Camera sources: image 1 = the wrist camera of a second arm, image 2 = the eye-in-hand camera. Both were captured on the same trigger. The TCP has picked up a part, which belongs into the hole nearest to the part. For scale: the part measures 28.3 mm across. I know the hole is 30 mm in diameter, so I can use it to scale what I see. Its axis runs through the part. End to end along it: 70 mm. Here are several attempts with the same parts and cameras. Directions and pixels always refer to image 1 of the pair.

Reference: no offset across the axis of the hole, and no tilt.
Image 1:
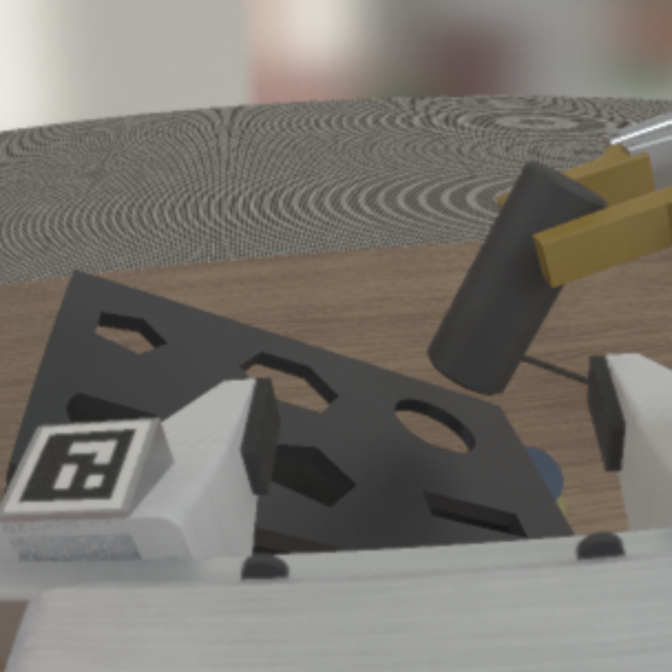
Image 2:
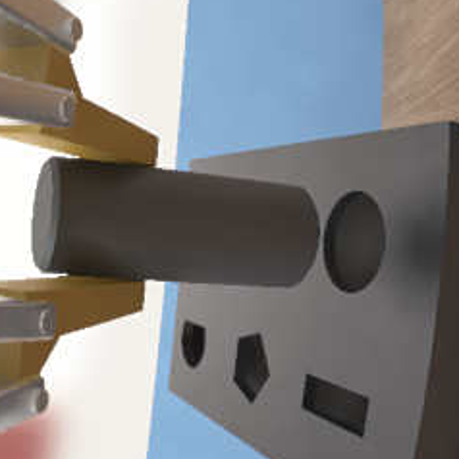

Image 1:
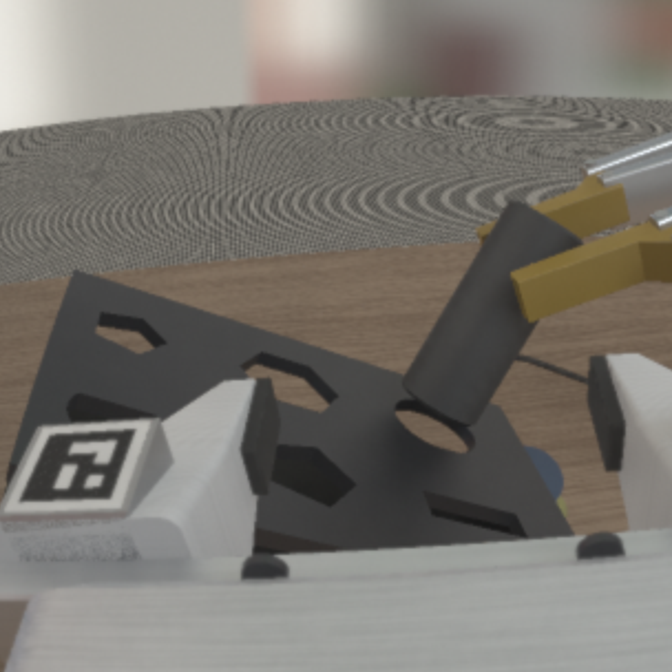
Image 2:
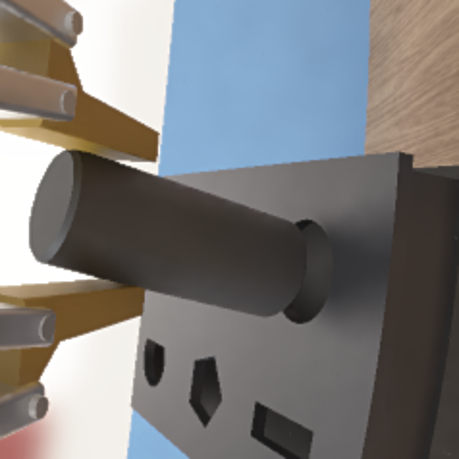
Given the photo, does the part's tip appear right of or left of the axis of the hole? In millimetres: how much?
2.8 mm left
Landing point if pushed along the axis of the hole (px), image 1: (427, 422)
